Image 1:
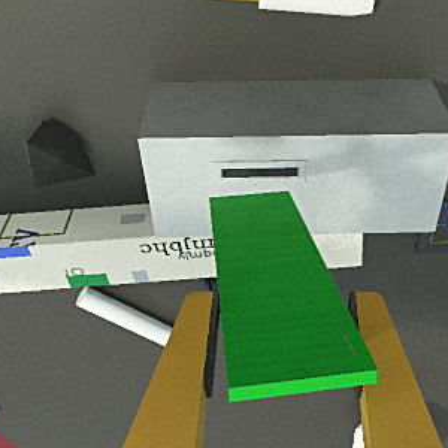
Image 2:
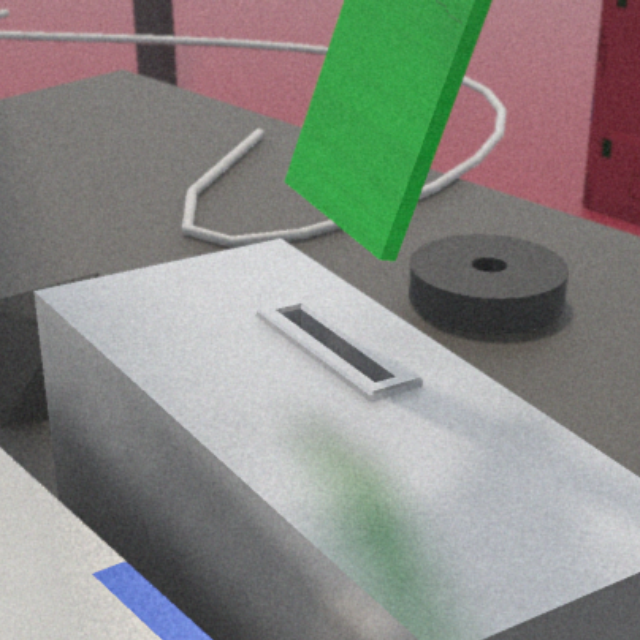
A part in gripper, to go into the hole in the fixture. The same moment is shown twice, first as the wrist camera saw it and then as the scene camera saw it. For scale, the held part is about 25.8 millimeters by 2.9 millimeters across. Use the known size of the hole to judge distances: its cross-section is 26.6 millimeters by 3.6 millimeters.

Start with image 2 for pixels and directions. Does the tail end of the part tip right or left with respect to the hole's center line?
Right
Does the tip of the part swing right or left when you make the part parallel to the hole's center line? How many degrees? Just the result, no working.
18° right
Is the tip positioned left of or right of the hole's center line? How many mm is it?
0.1 mm right
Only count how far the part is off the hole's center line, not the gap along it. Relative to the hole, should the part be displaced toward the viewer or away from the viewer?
Toward the viewer
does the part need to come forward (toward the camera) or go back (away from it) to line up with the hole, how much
forward, 4.4 mm
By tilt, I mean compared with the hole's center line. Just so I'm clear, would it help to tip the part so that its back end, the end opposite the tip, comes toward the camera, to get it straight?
Yes
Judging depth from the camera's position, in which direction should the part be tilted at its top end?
Toward the camera's position
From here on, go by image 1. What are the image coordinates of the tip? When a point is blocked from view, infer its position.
x=249, y=198
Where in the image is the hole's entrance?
x=260, y=173
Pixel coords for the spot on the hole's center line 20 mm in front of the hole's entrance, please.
x=261, y=209
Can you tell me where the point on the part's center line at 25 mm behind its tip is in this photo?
x=258, y=227
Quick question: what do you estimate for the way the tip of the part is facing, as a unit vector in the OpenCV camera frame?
[-0.14, -0.40, 0.90]
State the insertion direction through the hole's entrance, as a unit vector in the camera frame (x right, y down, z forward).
[-0.04, -0.67, 0.75]
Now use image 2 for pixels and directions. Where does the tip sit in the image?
x=337, y=221
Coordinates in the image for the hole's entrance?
x=336, y=341
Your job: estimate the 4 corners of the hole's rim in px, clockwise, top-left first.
x=280, y=310, x=300, y=305, x=397, y=374, x=376, y=380
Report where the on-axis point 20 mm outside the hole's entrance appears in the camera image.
x=337, y=213
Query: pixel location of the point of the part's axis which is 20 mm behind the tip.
x=383, y=89
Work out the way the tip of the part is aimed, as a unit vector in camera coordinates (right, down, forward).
[-0.37, 0.84, 0.40]
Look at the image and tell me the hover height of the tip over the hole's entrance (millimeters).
17.1
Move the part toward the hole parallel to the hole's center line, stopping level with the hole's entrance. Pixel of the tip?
x=337, y=327
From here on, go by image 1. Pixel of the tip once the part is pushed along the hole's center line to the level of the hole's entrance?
x=249, y=168
